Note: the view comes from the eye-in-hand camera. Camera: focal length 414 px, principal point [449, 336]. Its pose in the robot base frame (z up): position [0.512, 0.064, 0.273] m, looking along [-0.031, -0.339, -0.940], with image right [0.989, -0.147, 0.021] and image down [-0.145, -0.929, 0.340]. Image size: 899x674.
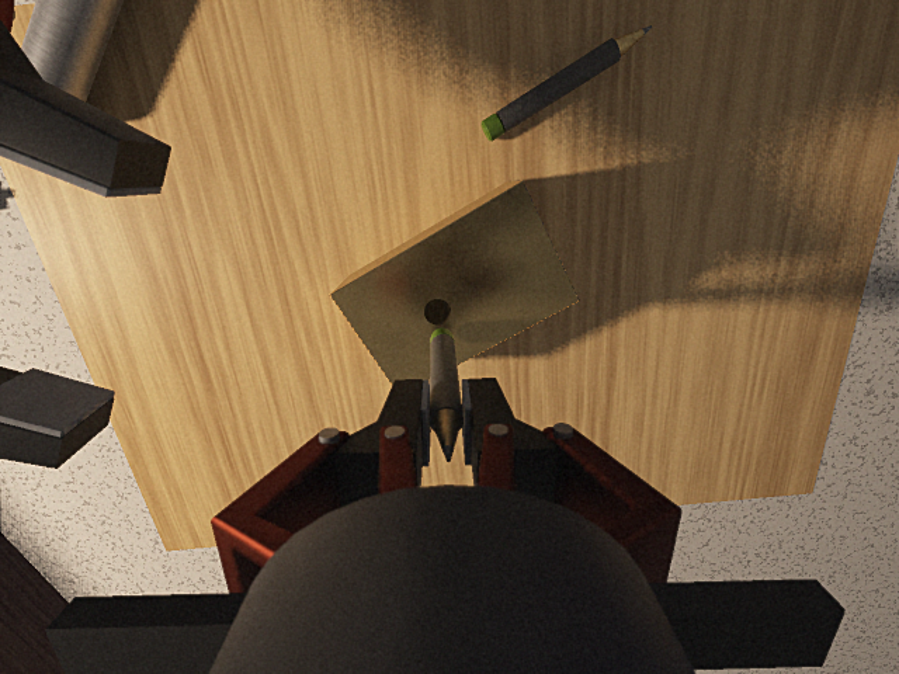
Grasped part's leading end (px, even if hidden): [442, 337]
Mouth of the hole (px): [437, 312]
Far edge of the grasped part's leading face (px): [442, 346]
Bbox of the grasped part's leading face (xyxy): [433, 329, 451, 346]
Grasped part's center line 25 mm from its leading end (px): [443, 361]
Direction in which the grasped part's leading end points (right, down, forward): [-0.04, -0.37, 0.93]
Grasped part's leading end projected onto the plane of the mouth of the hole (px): [442, 333]
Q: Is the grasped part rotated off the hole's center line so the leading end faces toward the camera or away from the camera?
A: Toward
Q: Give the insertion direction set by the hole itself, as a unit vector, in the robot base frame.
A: [0.00, 0.00, -1.00]
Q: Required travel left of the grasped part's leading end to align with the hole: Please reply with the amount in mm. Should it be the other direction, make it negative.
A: 2
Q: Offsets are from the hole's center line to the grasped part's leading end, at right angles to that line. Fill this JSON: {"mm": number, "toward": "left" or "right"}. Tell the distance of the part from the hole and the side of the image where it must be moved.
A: {"mm": 2, "toward": "left"}
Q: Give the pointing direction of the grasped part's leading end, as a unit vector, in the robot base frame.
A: [-0.01, 0.03, -1.00]
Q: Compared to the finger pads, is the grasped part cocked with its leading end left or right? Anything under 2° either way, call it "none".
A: none
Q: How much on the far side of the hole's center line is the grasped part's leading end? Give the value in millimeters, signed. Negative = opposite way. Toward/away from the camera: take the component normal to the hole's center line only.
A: 10
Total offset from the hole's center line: 11 mm
